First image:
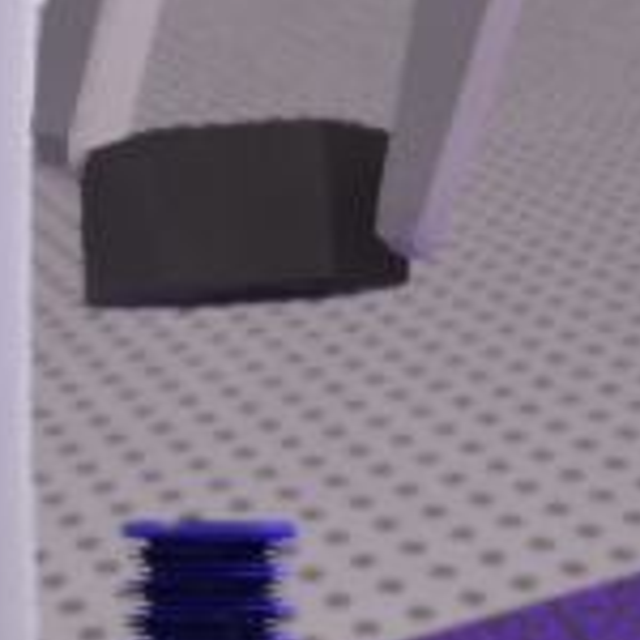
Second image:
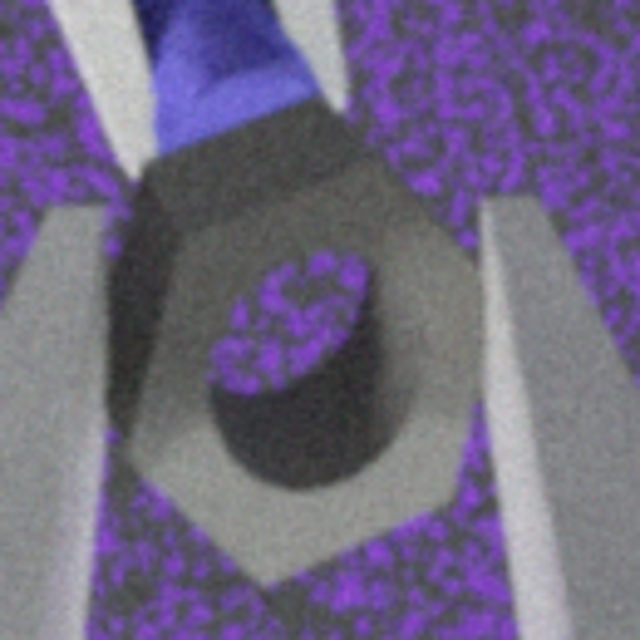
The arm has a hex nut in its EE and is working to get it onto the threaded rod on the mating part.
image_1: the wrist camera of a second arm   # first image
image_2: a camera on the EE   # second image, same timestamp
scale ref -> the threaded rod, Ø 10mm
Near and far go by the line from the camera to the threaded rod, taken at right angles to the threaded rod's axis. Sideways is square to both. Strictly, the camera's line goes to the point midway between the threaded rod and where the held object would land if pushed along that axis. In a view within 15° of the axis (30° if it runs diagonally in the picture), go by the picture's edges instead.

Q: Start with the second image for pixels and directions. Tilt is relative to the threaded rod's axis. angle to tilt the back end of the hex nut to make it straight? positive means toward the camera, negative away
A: -2°
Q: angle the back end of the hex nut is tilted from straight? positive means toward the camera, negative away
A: +2°
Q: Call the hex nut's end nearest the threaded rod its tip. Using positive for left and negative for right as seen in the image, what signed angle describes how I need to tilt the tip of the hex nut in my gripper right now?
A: -4°
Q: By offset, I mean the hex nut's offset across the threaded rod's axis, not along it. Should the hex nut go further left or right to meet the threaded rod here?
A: right
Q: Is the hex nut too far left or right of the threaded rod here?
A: left
